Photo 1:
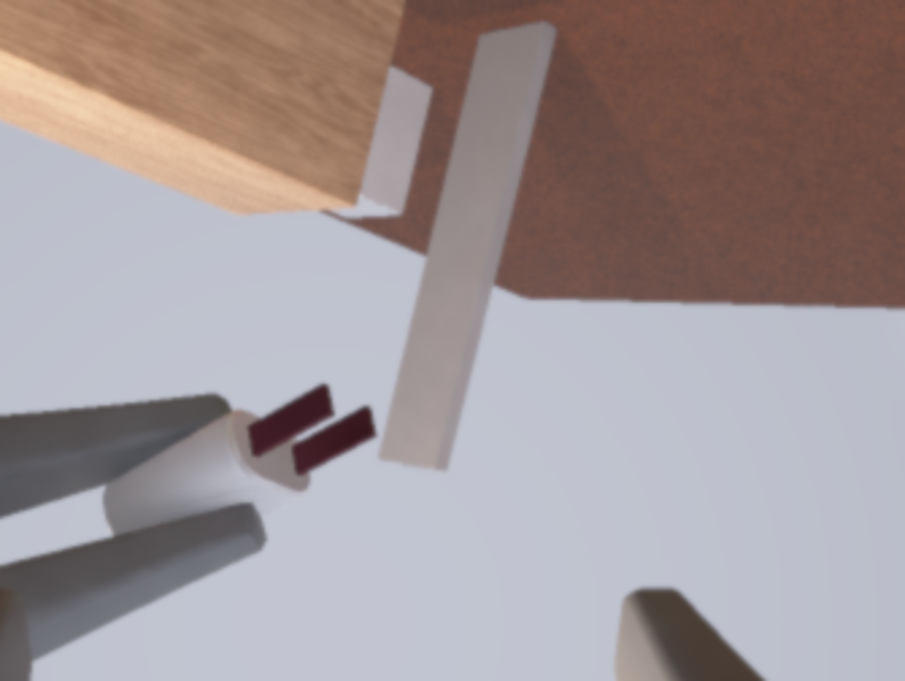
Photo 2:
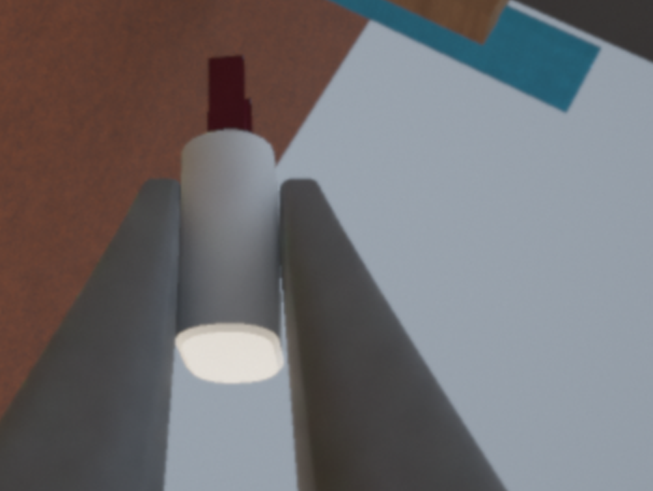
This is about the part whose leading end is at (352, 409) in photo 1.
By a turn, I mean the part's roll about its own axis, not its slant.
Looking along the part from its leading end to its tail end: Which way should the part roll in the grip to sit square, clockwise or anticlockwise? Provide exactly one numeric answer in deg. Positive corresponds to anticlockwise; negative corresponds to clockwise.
7

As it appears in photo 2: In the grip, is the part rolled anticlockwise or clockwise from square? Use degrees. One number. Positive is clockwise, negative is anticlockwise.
-7
